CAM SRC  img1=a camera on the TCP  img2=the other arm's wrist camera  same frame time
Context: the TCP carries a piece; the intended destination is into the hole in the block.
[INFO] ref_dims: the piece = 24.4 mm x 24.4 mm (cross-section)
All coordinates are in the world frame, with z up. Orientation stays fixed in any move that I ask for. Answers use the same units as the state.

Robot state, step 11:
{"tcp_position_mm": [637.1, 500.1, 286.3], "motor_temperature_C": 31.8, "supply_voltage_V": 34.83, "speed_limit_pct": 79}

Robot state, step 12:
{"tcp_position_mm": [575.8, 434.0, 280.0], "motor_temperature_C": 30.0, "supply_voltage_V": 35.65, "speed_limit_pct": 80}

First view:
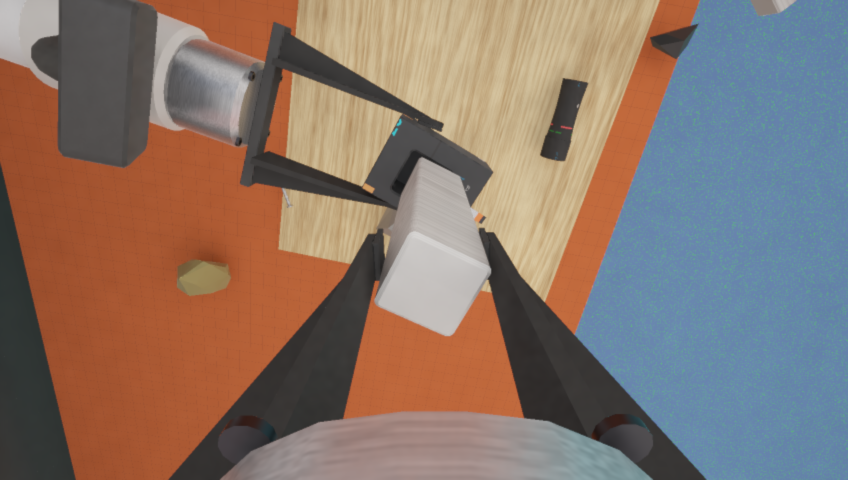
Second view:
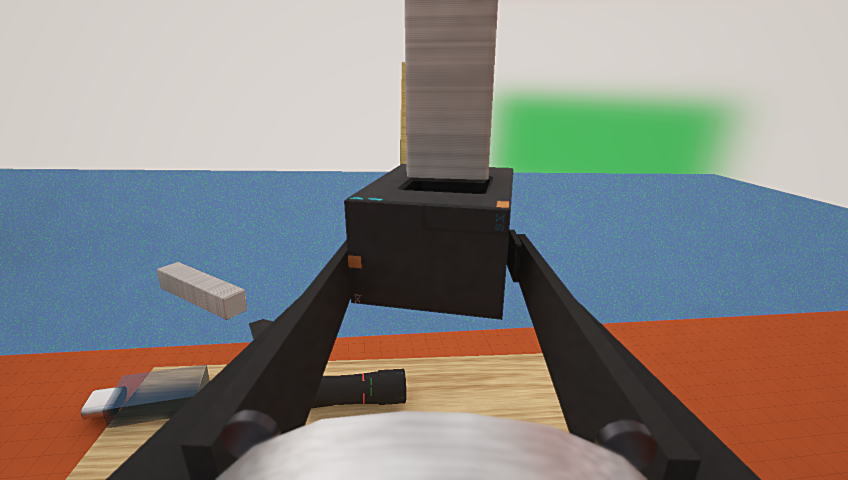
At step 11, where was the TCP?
[637.1, 500.1, 286.3]
